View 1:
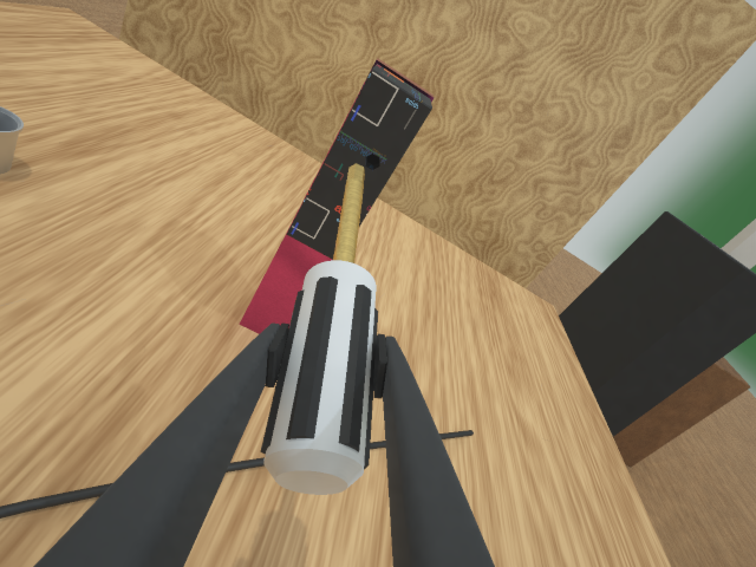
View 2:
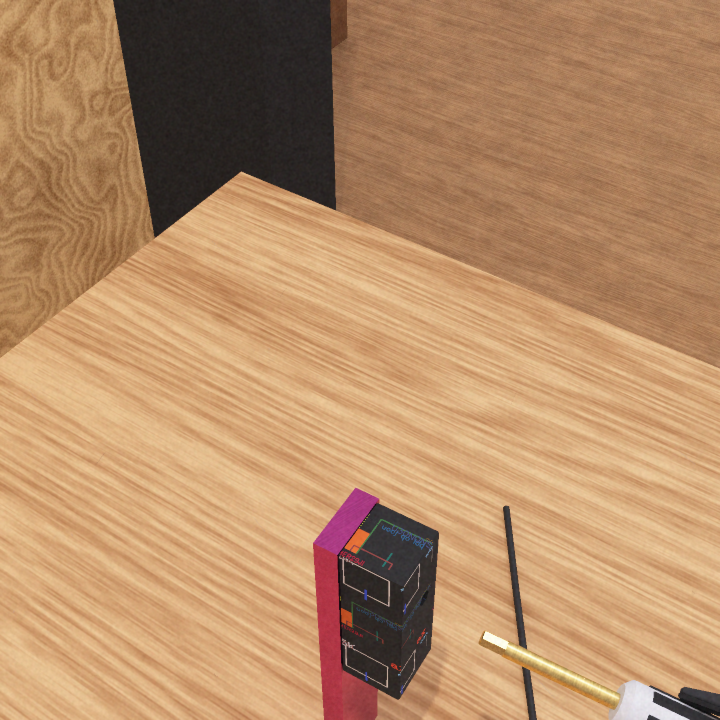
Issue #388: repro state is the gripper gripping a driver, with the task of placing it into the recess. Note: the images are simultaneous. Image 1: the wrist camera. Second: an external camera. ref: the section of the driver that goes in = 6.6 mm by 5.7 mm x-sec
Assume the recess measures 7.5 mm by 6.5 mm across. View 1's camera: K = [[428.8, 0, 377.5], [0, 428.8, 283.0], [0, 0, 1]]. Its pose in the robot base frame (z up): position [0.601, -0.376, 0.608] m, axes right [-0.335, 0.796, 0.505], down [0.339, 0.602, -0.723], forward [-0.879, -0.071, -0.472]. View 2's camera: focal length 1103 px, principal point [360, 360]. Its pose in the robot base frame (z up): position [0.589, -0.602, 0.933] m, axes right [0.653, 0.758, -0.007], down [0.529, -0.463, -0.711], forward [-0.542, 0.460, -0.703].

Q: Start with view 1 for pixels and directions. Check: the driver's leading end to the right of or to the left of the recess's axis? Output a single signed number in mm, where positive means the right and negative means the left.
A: -4.8
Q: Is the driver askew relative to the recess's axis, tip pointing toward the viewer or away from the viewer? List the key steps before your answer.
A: If it were straight, the driver would be seen about 17° from end-on
It's seen about 33° from end-on
Its rear end leans 33 - 17 = 16° away from the viewer, so its tip points toward the viewer
So: Toward
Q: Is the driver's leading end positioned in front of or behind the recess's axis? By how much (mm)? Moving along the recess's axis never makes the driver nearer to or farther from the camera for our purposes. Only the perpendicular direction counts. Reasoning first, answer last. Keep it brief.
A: View 1: tip at [357, 170], recess at [372, 161]
View 2: tip at [481, 637], recess at [424, 598]
Let g be the gap along the axis, d the offset away from view 1's camera, and s the offset to the right in view 1
s ≈ -4.8 mm
In view 1 it looks 4.7 mm out along the axis: 0.27 g + 0.96 d + 0.04 s = 4.7
In view 2 it looks 26.0 mm out along the axis: 0.97 g + 0.22 d + 0.08 s = 26.0
Solving: g = 27.8 mm, d = -2.7 mm
So: 2.7 mm in front
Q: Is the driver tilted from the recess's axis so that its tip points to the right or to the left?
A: Left
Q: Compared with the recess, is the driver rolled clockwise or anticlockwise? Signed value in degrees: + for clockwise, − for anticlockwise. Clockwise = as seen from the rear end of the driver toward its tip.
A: -3
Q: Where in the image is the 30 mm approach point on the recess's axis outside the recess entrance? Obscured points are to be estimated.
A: [366, 183]
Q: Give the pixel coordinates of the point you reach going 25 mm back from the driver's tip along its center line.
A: [351, 211]
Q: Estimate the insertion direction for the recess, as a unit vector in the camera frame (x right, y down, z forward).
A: [0.07, -0.51, 0.86]
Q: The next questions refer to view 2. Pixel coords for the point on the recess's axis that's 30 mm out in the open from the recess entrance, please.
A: [492, 632]
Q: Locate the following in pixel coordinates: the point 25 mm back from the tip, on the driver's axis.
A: [540, 665]
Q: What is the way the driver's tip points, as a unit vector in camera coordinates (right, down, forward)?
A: [-0.91, -0.41, 0.09]
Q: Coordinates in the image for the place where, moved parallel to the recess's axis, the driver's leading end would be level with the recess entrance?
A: [418, 605]
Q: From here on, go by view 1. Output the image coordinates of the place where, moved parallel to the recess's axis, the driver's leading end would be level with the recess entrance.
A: [364, 152]
